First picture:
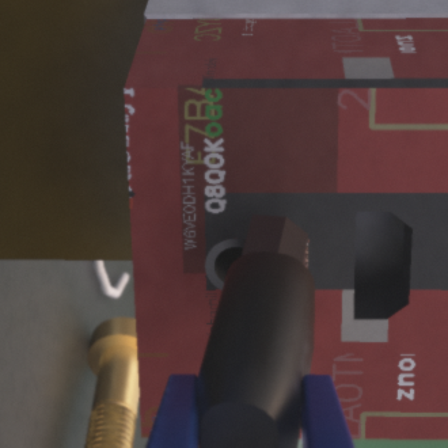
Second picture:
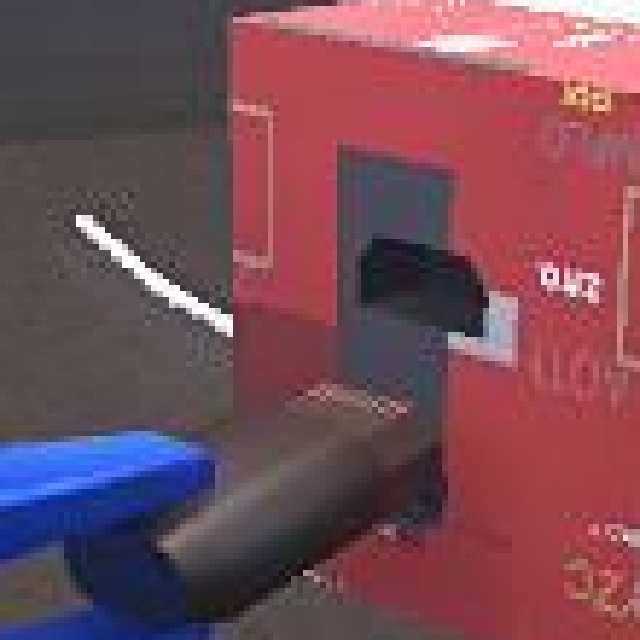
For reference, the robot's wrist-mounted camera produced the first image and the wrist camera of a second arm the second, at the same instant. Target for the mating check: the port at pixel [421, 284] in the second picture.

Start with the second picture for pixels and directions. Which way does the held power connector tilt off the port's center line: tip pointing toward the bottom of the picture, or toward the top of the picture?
Up
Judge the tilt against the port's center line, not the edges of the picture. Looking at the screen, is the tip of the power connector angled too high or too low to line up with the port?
Too high
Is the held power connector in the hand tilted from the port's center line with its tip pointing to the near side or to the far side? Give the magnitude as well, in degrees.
2.2° to the far side
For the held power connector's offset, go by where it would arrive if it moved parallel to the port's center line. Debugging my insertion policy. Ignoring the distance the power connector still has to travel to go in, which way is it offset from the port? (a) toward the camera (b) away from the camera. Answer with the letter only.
b
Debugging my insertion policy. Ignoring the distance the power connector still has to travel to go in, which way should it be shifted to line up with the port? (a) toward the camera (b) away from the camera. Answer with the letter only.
a
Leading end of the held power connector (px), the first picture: (280, 267)
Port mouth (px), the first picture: (382, 266)
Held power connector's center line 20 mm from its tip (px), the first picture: (262, 352)
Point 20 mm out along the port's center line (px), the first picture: (394, 338)
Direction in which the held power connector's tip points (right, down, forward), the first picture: [0.15, -0.46, 0.88]
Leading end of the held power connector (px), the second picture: (374, 427)
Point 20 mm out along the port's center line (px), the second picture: (286, 319)
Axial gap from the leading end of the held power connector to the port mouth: 4 mm
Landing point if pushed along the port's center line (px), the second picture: (402, 418)
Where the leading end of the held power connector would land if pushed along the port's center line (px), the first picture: (280, 253)
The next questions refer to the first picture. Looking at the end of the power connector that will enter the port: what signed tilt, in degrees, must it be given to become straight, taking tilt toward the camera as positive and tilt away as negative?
-5.0°
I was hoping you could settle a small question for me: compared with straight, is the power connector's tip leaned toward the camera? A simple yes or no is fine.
Yes
